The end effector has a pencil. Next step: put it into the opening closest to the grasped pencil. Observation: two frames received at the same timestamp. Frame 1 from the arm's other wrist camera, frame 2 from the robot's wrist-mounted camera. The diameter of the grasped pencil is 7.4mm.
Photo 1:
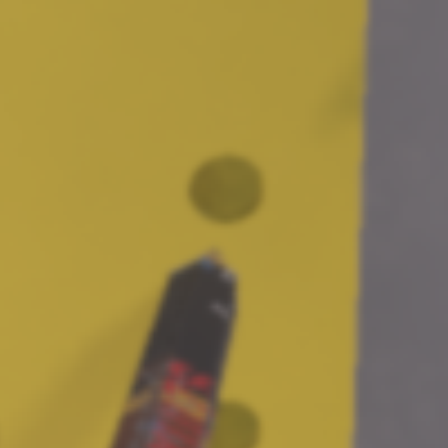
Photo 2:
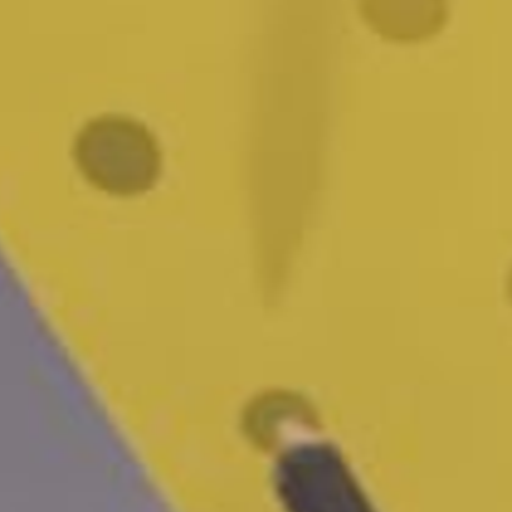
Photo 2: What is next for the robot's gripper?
Swing the pencil's back end 11° left, pivoting on its leading end. Move the pencil 4.2 mm farther from the camera. Then slide it straight in.
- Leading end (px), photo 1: (214, 251)
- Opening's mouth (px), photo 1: (226, 189)
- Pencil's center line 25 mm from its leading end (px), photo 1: (193, 327)
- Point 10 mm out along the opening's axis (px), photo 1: (235, 223)
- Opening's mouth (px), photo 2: (280, 426)
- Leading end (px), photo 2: (278, 417)
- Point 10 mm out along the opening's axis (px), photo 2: (280, 464)
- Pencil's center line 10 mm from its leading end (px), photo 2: (300, 457)
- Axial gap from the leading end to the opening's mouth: 8.7 mm
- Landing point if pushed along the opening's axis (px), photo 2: (278, 385)
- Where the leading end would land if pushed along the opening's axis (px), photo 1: (207, 222)
